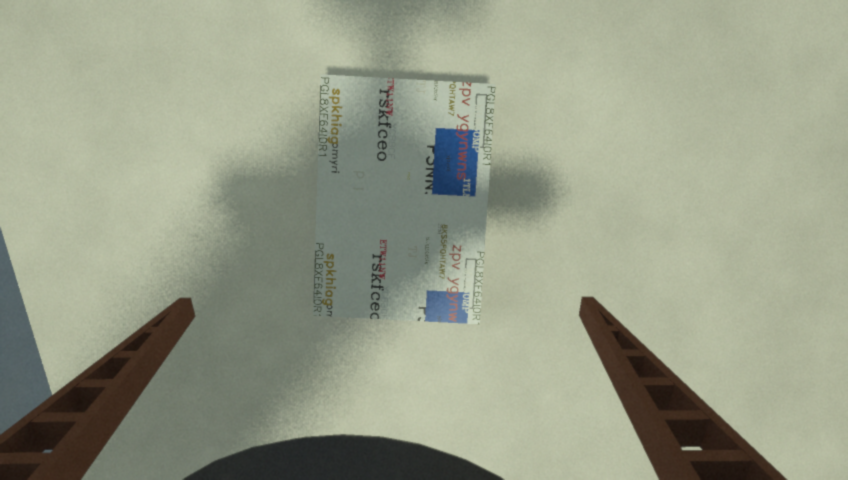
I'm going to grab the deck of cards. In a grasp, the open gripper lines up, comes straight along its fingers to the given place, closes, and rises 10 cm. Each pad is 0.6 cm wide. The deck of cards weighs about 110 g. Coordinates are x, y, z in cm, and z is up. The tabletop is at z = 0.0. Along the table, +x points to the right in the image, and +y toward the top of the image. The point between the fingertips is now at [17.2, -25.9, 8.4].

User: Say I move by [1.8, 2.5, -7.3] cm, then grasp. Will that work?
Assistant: Yes

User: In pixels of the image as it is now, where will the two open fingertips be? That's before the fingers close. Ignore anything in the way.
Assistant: [313, 207] and [569, 207]

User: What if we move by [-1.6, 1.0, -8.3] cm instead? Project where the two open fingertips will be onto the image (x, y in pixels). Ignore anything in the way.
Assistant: [243, 241] and [485, 240]

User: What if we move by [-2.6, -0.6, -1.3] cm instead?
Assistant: [130, 317] and [483, 316]

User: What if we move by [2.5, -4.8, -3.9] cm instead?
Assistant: [316, 409] and [610, 408]

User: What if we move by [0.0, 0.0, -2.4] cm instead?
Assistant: [226, 289] and [555, 288]
